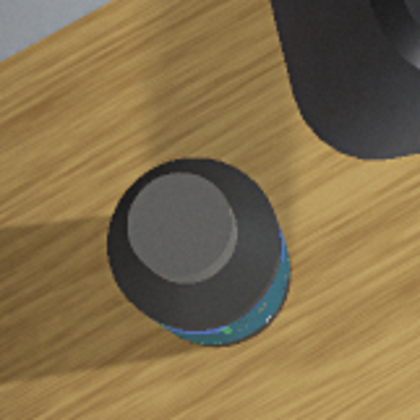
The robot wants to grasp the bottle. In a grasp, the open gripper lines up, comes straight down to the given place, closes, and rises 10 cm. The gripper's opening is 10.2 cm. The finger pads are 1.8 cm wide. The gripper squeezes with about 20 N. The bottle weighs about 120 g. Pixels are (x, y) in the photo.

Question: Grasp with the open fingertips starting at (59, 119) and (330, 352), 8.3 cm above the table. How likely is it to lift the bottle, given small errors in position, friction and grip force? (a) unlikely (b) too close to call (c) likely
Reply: c
